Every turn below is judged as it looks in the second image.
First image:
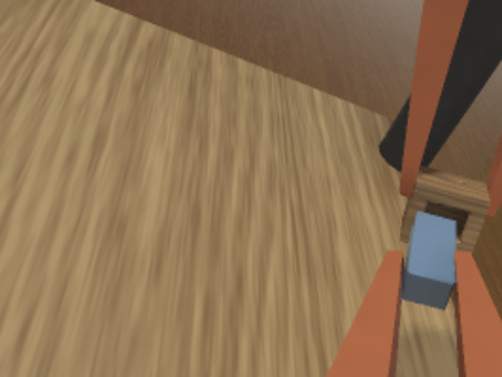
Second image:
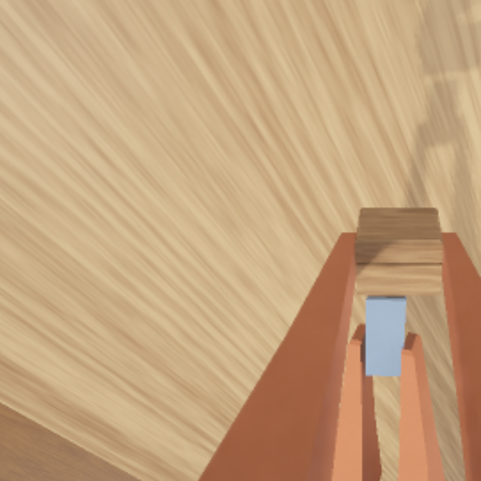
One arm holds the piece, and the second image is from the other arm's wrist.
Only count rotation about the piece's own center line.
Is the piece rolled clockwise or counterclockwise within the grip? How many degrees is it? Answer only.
Counterclockwise, 14.8°
